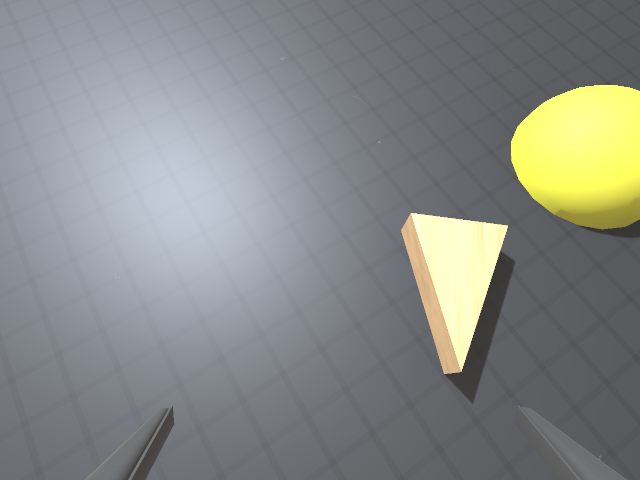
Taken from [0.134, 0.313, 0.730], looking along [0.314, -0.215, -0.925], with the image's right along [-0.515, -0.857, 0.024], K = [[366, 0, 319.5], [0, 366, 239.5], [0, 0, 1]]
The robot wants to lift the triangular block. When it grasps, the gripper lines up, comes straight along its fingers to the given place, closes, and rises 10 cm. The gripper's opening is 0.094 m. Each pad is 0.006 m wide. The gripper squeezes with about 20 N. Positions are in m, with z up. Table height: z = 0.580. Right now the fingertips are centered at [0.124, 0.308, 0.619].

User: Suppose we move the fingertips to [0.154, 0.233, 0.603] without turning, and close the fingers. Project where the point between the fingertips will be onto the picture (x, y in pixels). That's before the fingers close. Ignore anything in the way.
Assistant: [462, 227]

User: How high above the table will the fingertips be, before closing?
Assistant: 0.023 m

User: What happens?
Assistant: The fingers miss it, and close on air.

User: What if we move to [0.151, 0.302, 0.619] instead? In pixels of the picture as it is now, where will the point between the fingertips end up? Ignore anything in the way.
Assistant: [313, 319]

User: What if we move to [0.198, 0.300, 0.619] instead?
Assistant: [248, 196]

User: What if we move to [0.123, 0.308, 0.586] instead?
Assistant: [338, 410]

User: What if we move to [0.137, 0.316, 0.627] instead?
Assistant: [296, 385]

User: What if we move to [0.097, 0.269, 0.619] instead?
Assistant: [517, 427]

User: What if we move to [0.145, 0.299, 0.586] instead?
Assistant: [327, 342]
